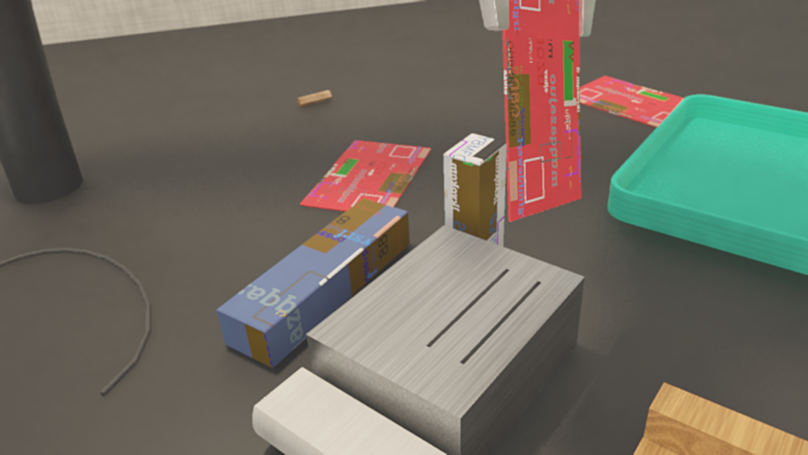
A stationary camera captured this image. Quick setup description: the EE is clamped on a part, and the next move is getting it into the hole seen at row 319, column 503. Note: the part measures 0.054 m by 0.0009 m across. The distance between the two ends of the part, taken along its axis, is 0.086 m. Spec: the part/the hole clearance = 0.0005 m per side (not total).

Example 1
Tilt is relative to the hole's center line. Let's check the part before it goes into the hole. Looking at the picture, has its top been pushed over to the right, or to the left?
Left

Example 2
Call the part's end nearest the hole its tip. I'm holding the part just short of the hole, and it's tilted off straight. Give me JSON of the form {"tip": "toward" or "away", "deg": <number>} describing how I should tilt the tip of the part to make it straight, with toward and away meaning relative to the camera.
{"tip": "away", "deg": 22}

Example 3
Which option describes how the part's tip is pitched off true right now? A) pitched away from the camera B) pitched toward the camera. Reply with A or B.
B

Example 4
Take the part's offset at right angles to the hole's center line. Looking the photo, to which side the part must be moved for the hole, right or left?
Left

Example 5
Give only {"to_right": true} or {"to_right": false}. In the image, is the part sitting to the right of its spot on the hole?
{"to_right": true}

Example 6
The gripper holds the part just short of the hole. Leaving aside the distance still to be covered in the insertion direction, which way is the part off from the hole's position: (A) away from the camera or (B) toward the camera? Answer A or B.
A

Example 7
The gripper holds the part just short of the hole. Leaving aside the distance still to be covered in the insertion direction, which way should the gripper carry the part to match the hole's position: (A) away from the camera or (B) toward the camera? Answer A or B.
B
